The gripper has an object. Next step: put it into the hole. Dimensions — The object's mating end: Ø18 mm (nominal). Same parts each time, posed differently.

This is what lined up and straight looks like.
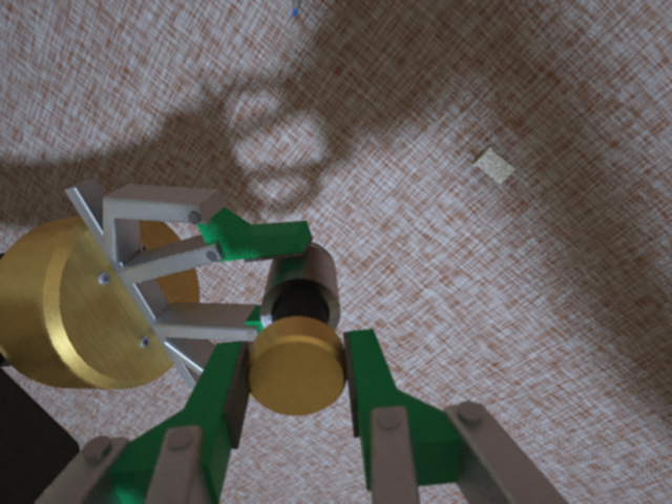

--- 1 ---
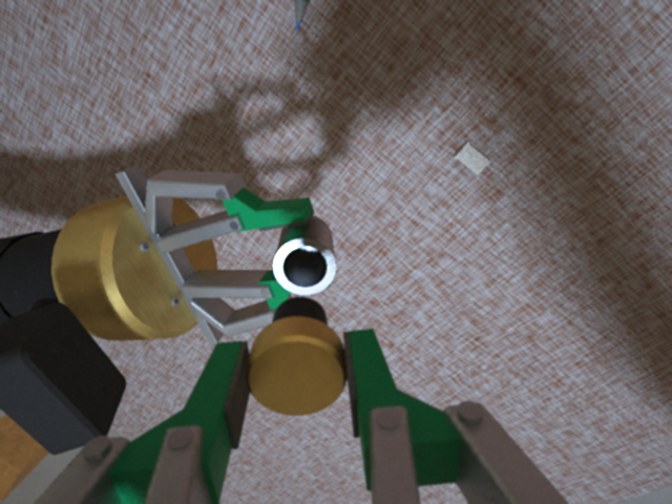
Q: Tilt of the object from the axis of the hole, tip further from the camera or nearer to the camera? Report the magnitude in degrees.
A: 0°
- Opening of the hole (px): [304, 267]
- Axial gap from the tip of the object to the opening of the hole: 42.5 mm

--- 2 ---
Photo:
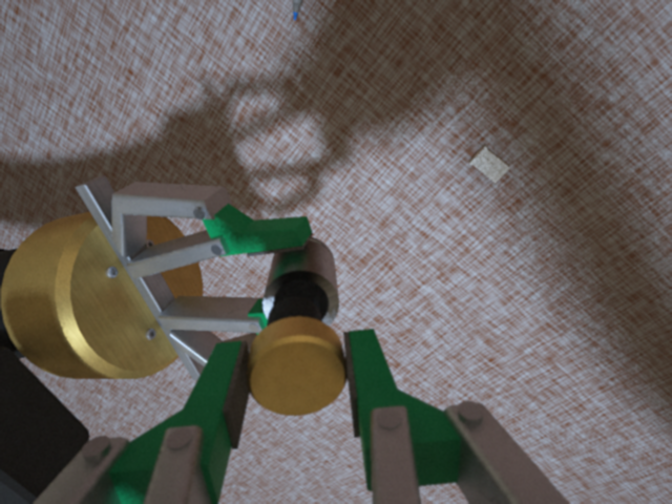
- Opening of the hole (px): [301, 304]
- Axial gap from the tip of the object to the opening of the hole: 10.2 mm

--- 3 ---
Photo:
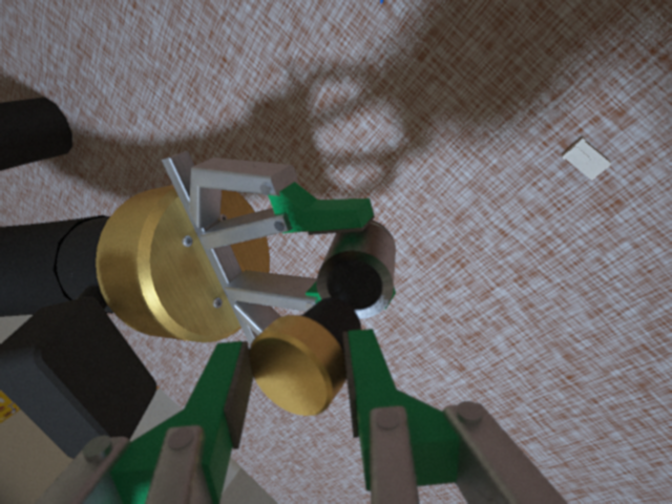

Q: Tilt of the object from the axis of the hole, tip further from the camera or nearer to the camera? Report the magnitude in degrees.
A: Nearer, 5°
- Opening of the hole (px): [354, 286]
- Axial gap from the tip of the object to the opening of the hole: 13.5 mm
